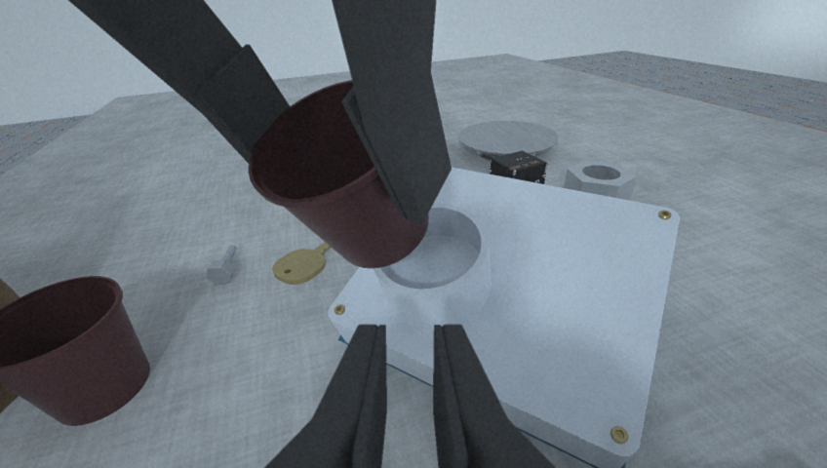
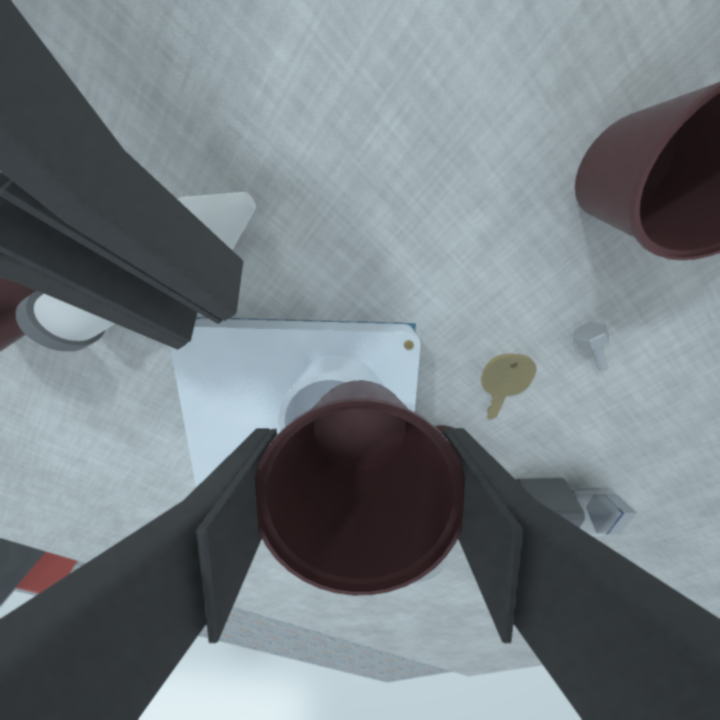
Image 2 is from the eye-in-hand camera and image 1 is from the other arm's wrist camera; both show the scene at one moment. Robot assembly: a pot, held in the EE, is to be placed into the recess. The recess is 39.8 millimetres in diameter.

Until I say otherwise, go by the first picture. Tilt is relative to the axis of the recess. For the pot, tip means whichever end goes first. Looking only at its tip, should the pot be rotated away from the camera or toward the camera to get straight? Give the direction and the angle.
Toward the camera, 4.9°

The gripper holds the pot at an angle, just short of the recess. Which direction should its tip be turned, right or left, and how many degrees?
Left, 6.8 degrees

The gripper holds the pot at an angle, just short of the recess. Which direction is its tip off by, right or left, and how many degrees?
Right, 6.8 degrees

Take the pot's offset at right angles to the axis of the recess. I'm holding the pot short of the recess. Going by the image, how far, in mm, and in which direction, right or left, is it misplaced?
14.1 mm, left

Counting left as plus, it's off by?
14.1 mm
